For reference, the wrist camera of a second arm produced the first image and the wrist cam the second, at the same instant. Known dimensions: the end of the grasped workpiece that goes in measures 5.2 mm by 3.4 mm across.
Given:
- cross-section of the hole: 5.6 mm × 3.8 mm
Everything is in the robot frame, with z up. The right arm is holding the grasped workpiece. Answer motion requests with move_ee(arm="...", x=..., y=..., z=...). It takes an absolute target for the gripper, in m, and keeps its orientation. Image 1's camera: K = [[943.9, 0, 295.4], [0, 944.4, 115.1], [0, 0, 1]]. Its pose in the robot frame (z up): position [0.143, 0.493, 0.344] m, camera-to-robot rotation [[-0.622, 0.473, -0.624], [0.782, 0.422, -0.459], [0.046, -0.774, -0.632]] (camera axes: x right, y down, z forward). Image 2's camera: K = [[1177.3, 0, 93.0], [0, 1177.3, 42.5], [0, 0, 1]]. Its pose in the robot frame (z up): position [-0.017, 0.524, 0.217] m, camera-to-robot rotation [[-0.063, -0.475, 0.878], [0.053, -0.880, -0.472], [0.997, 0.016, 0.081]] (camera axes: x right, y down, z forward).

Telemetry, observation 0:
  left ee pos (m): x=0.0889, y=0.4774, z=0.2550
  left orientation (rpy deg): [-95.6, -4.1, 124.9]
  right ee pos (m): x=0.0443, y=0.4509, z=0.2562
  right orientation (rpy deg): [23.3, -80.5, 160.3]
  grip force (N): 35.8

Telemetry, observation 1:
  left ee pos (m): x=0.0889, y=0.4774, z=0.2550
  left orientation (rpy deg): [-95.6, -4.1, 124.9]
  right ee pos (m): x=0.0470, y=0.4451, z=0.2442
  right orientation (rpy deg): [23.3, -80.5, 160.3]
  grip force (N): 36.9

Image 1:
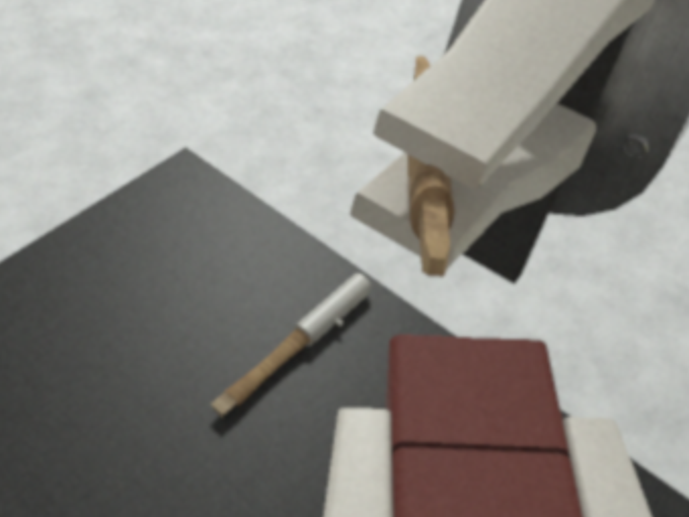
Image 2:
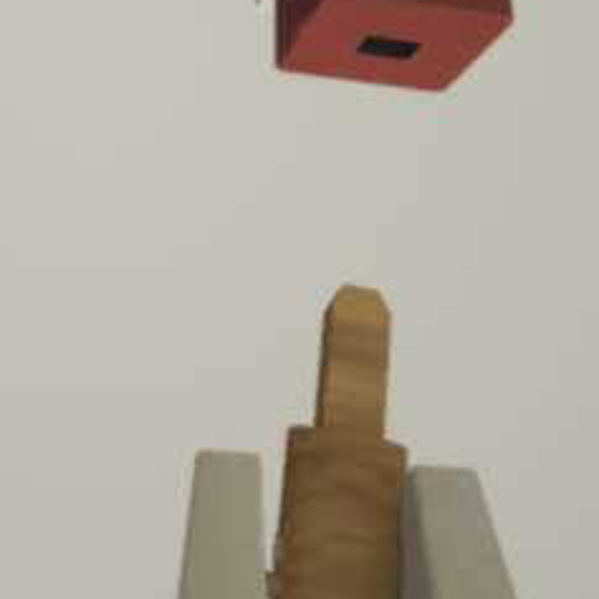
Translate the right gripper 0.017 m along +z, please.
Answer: move_ee(arm="right", x=0.0470, y=0.4451, z=0.2612)
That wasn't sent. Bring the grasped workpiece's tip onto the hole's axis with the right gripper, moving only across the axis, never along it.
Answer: move_ee(arm="right", x=0.0462, y=0.4457, z=0.2475)
